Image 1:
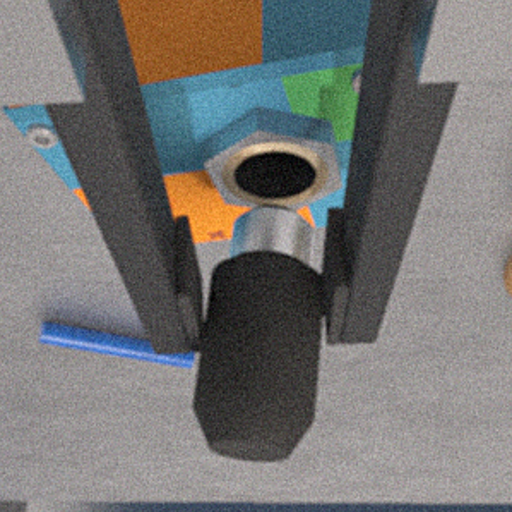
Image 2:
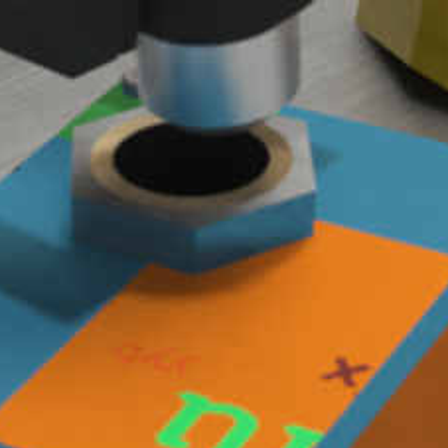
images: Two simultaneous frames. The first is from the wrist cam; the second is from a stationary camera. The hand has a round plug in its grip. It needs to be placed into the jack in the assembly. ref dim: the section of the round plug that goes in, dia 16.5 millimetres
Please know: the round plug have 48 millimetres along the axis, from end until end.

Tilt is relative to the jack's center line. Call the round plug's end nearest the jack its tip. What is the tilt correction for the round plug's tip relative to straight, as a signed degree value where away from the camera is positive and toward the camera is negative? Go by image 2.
-4°

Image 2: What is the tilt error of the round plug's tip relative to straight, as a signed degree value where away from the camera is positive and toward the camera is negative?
+4°

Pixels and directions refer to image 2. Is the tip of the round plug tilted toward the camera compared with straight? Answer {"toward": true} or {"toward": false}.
{"toward": false}

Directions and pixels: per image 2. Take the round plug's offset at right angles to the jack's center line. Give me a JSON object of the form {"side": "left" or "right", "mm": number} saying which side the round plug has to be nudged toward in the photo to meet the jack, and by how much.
{"side": "left", "mm": 3}

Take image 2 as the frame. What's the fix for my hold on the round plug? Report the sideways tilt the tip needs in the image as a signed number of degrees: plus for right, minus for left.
-4°

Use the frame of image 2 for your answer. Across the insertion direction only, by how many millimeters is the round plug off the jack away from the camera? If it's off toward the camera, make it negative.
-3 mm

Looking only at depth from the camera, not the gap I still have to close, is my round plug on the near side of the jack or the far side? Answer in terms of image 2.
It's on the near side.
